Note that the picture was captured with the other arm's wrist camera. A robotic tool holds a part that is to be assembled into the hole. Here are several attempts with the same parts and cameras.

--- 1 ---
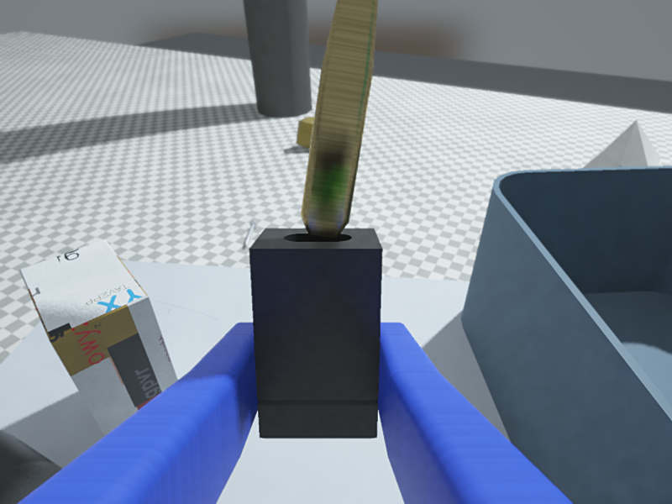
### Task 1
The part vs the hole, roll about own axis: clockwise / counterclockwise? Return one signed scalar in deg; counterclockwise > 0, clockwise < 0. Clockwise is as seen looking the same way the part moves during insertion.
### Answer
0
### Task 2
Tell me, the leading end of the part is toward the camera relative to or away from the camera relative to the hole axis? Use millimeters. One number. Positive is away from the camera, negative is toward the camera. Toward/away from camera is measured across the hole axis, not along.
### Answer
-1.3
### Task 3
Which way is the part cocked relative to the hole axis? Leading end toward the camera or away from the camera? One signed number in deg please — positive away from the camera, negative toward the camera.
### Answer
-7
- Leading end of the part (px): (322, 235)
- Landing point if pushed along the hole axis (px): (322, 238)

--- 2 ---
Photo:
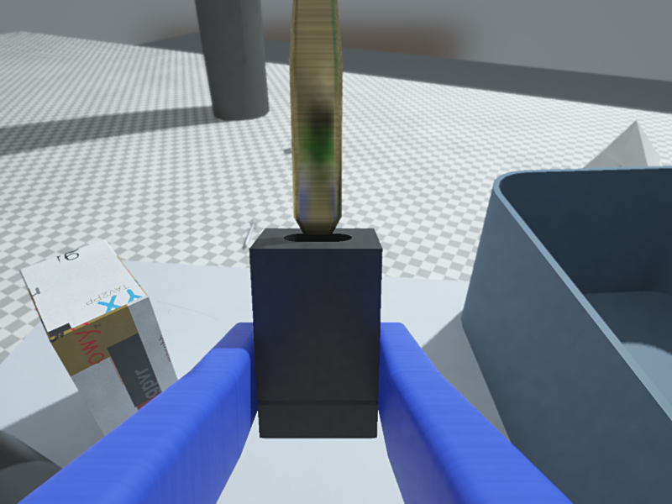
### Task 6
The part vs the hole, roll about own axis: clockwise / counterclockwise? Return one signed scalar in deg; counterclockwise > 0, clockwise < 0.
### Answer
0
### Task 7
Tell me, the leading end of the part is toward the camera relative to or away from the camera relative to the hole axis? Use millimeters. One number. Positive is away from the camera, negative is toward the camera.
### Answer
0.0
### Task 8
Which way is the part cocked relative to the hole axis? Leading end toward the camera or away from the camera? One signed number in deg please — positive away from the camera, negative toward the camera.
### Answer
0
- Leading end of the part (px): (317, 233)
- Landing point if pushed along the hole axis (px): (317, 237)

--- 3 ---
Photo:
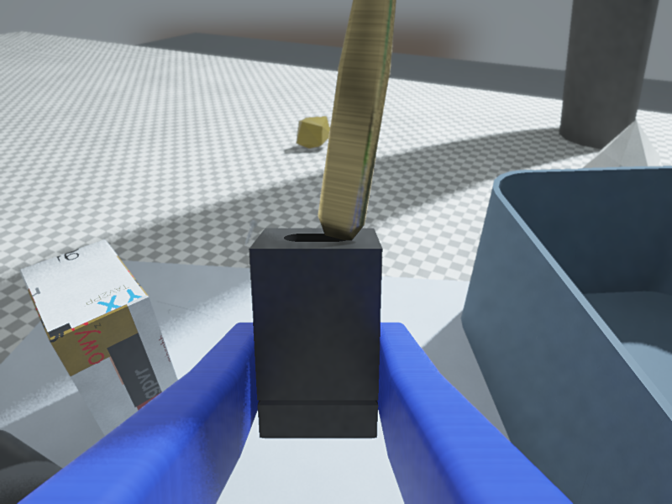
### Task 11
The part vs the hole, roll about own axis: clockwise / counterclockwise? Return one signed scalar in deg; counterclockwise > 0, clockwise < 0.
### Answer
-25
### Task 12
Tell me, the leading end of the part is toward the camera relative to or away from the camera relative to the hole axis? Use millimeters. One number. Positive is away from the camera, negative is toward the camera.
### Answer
-2.5
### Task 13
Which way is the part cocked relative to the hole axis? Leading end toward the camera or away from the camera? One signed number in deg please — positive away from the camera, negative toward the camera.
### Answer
-1
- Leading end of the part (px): (338, 237)
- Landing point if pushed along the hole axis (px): (338, 239)
